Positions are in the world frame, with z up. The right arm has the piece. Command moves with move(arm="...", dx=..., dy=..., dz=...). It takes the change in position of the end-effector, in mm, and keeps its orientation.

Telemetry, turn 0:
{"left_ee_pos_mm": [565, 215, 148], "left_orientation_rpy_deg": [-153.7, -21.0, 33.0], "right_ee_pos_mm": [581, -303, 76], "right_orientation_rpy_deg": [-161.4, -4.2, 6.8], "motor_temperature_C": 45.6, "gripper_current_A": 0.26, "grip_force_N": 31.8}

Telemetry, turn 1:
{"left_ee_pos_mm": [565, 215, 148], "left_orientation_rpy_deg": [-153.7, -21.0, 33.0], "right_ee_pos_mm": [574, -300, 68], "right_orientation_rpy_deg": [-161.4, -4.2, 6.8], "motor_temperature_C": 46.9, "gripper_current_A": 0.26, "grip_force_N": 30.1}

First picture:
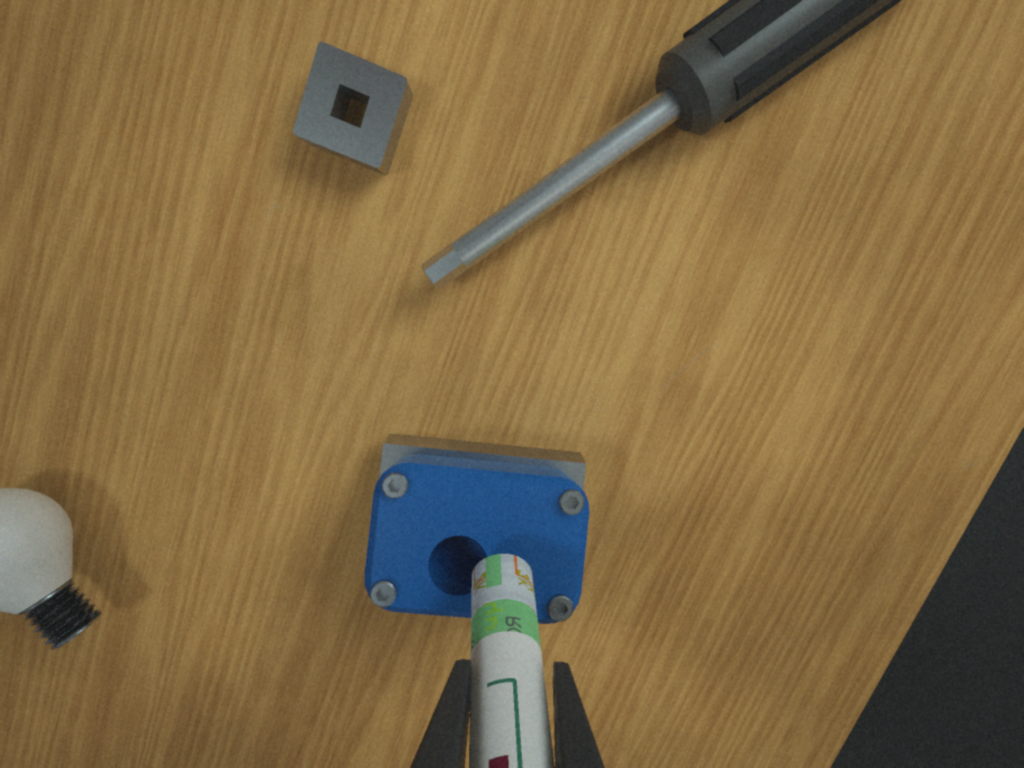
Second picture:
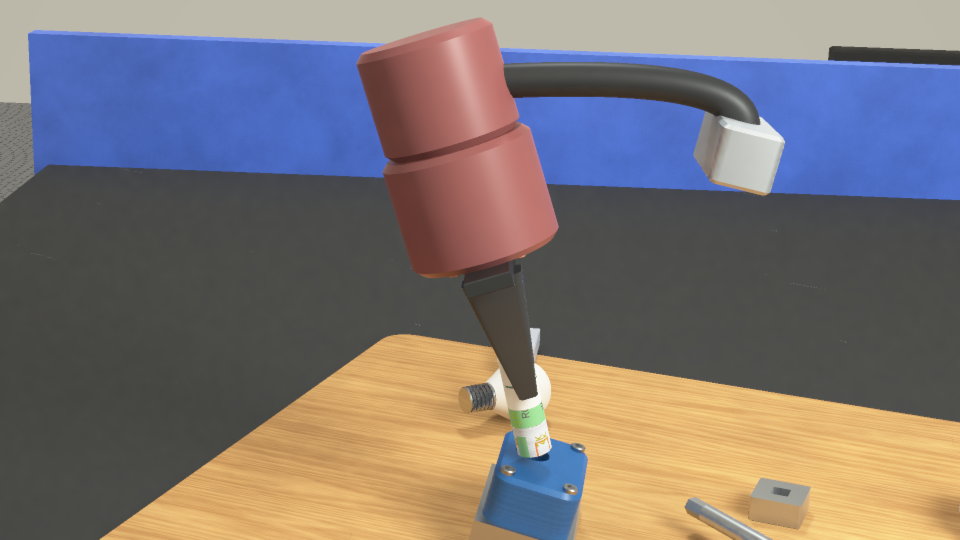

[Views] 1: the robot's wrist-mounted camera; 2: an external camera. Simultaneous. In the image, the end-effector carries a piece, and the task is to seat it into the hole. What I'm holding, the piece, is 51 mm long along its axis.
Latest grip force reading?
30.1 N
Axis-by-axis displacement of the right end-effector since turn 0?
[-7, 3, -8]
